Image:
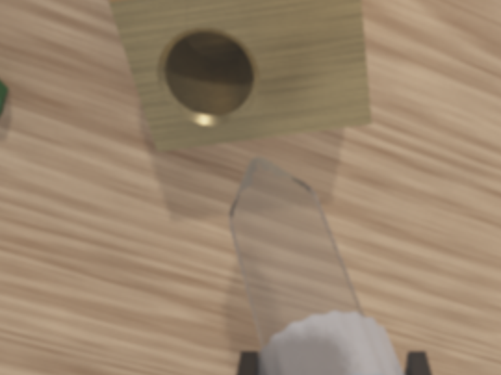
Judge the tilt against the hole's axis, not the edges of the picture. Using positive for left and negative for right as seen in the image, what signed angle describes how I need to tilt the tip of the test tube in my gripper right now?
-14°
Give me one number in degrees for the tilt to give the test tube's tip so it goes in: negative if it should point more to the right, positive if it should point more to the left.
-14°
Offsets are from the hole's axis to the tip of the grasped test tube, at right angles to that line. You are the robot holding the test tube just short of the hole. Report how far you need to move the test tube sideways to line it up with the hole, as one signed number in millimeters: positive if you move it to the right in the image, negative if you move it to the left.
-14.4 mm
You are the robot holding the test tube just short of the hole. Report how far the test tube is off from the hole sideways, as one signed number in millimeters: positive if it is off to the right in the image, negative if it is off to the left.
+14.4 mm
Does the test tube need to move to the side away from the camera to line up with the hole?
No
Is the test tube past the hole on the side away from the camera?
Yes
